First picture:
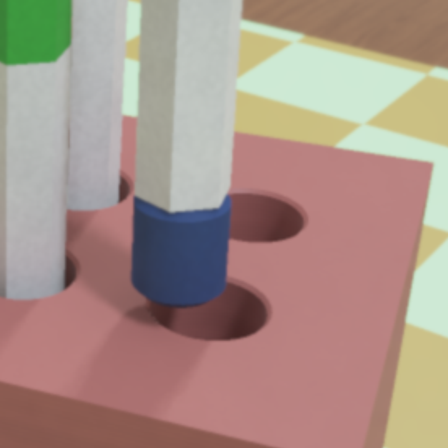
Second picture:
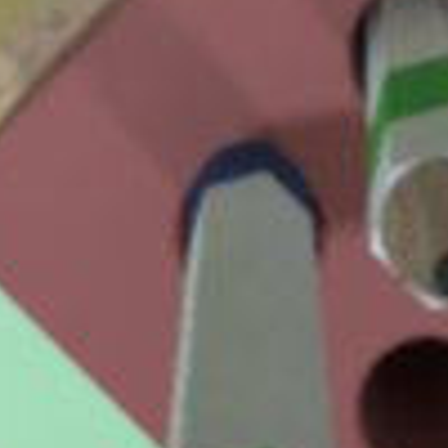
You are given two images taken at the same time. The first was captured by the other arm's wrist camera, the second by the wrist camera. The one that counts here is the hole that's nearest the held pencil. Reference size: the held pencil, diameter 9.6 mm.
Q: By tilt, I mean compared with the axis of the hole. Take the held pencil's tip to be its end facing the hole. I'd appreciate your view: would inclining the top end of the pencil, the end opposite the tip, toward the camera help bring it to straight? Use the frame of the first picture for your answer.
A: Yes

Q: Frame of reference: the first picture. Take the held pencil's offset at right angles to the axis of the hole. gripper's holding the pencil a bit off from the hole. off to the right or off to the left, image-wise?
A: to the left

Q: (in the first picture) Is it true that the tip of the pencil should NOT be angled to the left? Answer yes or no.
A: no

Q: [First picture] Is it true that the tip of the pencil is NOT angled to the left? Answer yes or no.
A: yes

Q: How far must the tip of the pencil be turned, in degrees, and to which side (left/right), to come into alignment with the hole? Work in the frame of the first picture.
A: 2 degrees, left

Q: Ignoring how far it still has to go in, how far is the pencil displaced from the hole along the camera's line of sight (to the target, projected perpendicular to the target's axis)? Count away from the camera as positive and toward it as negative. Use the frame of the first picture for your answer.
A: -1.8 mm

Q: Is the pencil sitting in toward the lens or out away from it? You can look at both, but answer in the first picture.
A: in
